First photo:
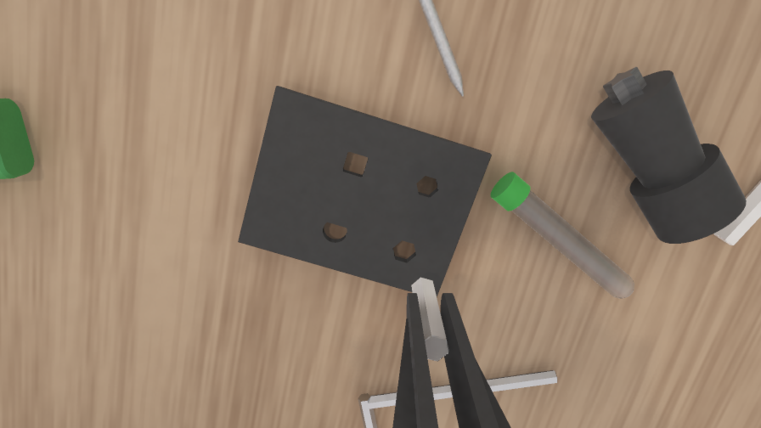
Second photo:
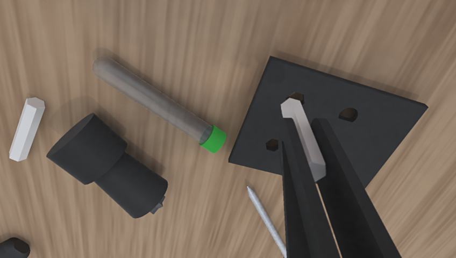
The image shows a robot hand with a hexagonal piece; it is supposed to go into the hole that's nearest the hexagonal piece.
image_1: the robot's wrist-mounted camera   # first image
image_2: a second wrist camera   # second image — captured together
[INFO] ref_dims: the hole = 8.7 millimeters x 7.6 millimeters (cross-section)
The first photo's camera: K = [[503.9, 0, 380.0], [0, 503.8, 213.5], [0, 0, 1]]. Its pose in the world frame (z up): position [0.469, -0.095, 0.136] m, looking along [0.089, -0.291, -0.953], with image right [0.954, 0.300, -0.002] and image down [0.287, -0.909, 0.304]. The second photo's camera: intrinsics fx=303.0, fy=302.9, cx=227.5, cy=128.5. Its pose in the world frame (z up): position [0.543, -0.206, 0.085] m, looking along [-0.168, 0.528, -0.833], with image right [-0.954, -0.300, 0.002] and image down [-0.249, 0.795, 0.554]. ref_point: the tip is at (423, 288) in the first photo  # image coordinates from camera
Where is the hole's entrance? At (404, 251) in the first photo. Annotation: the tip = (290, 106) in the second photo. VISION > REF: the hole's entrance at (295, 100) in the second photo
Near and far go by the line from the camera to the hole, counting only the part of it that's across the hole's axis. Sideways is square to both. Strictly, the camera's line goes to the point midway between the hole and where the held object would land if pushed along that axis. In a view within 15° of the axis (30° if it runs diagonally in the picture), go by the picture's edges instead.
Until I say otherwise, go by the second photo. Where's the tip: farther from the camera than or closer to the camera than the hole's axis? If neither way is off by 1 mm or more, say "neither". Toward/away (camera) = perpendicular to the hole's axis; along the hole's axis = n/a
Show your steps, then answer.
The second photo: tip at (290, 106), hole at (295, 100)
The first photo: tip at (423, 288), hole at (404, 251)
Let g be the gap along the axis, d the offset away from the second photo's camera, and s the offset to the right in the second photo
s ≈ -2.5 mm
In the second photo it looks 1.5 mm out along the axis: 0.51 g + 0.86 d + 0.02 s = 1.5
In the first photo it looks 12.4 mm out along the axis: 0.38 g - 0.88 d + 0.28 s = 12.4
Solving: g = 16.3 mm, d = -7.9 mm
Final answer: closer

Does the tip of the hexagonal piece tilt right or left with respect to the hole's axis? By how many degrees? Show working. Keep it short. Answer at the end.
Tip at (290, 106)
30 mm back along its center line: (308, 159)
If it were straight, that would be at (308, 158)
The difference has a component of 0.6 px left
At about 3.55 px/mm, that's 0.6 / 3.55 = 0.2 mm
Its tail end leans asin(0.2 / 30) = 0° that way
Final answer: 0°
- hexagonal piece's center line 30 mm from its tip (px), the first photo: (432, 337)
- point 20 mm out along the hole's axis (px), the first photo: (407, 275)
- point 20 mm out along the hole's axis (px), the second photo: (305, 126)
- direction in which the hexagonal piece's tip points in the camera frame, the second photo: [0.00, -0.56, 0.83]
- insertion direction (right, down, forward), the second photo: [0.00, -0.55, 0.83]
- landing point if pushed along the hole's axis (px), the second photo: (283, 87)
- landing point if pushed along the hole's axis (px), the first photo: (419, 267)
